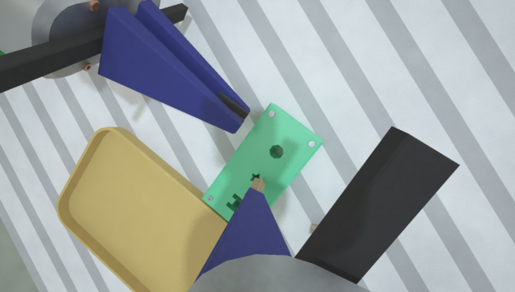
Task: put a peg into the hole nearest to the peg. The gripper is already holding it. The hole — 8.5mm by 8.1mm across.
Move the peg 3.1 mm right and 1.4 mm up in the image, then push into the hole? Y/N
No. That move goes the wrong way. Swing the peg's back end 4° left and 7° up in the image, pivoting on its tip. Twist it 5° clockwise, as seen from its back end. Shift the peg 3.1 mm left and 1.4 mm up in the image. Then slide it straight in.
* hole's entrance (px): [255, 178]
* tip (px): [259, 182]
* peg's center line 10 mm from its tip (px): [256, 187]
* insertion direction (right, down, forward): [0.23, -0.09, 0.97]
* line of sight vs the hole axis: 19°
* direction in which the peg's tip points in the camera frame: [0.16, -0.22, 0.96]
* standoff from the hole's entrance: 2.9 mm
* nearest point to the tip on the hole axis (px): [254, 179]
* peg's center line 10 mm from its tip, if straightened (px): [255, 185]
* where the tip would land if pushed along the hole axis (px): [260, 181]
